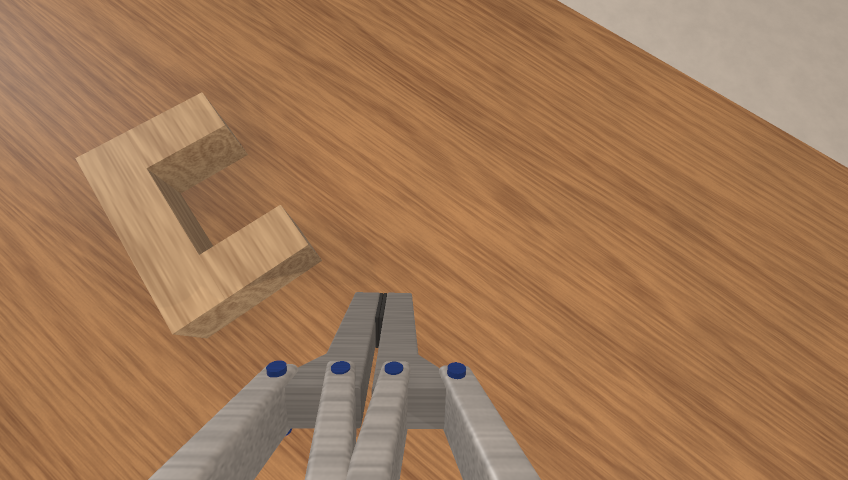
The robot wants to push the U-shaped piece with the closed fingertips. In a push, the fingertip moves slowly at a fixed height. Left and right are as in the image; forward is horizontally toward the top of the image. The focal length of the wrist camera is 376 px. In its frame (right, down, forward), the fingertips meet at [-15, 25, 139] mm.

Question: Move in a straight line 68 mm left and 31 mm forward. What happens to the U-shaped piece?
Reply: It slides along with almost no turn.

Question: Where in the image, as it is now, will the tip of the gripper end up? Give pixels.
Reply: [211, 226]

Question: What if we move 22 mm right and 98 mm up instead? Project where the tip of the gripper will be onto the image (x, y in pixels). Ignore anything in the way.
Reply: [512, 194]
